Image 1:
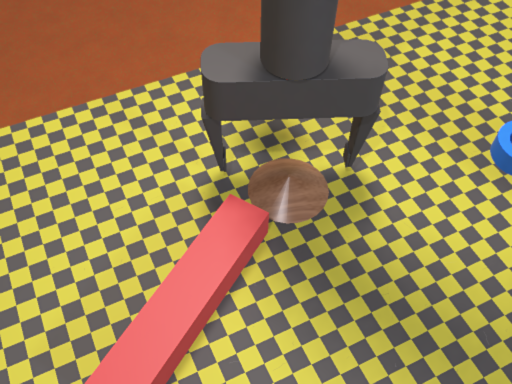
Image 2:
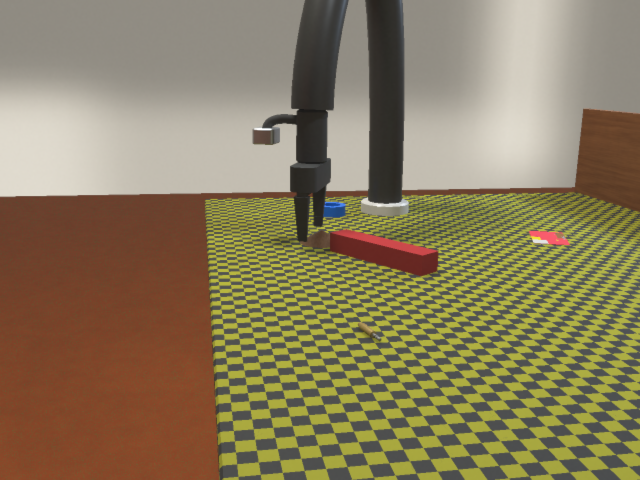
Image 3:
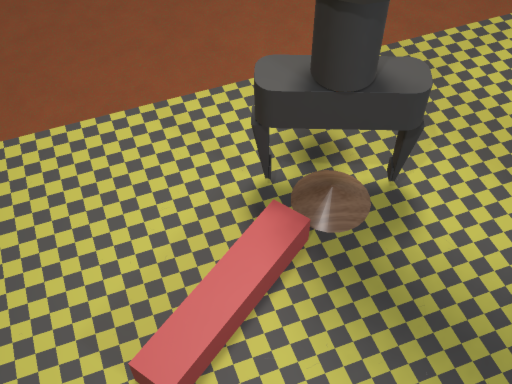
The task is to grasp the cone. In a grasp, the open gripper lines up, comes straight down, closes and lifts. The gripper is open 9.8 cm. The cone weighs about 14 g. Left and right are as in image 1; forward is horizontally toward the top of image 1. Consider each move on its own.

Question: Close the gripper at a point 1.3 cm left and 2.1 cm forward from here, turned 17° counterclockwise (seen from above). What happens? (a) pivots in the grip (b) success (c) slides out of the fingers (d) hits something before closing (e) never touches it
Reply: e

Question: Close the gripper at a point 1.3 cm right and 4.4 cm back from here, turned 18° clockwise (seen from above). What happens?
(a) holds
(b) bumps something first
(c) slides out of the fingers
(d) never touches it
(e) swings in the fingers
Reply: d
